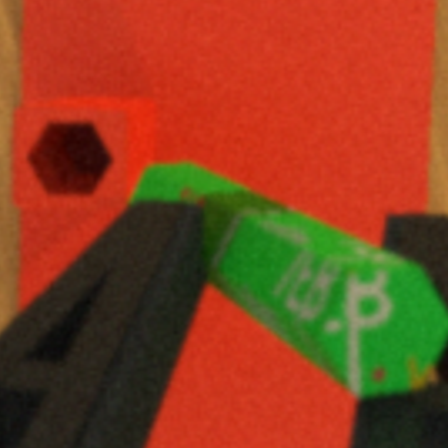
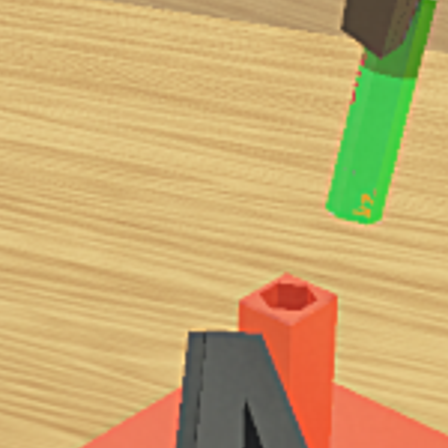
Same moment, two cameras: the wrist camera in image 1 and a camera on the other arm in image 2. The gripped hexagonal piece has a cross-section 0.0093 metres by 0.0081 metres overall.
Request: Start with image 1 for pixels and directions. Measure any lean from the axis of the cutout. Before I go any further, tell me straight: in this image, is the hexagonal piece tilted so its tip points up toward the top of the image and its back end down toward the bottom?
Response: Yes

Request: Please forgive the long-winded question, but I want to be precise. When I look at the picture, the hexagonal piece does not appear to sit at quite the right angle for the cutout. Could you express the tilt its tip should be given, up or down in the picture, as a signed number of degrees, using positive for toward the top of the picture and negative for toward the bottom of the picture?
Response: -2°

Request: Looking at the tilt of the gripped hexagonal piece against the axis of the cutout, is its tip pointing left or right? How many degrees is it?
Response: 15 degrees left

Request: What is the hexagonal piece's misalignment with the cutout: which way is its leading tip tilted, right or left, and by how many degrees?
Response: Left, 15 degrees

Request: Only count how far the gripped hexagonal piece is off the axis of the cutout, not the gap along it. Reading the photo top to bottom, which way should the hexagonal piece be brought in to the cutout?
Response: Toward the top

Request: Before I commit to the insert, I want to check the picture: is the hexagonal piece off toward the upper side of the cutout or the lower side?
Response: It's off toward the lower side in the picture.

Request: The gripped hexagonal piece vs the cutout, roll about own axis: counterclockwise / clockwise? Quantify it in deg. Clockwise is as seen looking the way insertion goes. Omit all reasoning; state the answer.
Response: 4 degrees counterclockwise

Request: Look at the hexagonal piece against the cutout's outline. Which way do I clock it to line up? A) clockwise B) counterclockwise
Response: A

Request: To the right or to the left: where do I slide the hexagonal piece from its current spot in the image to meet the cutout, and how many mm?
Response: To the left, 11.6 mm
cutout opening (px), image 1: (70,158)
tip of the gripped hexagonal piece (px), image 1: (170,201)
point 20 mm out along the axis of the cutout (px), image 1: (45,172)
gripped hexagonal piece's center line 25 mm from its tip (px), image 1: (231,237)
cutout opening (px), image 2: (288,296)
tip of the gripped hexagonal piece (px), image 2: (352,215)
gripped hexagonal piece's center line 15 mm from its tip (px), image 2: (374,125)
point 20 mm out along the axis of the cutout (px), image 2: (292,185)
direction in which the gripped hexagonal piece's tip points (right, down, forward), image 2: [-0.21, 0.92, 0.34]
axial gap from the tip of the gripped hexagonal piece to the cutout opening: 11.5 mm
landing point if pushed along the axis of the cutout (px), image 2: (349,277)
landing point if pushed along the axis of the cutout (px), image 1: (175,191)
